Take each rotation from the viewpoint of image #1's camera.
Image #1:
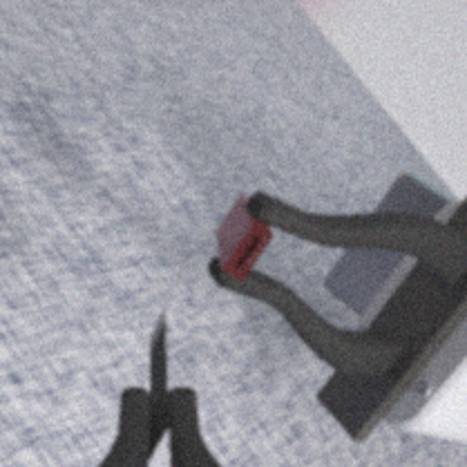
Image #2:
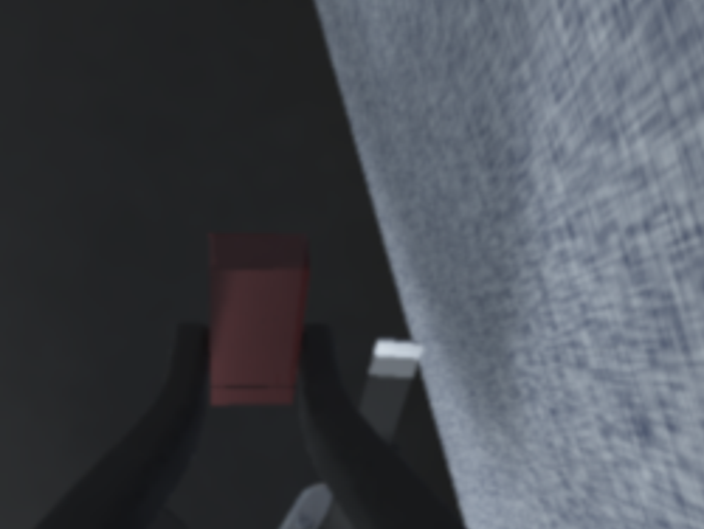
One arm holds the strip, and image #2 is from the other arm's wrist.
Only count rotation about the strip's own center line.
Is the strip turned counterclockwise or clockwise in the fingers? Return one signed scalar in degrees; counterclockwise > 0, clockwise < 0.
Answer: -26.6
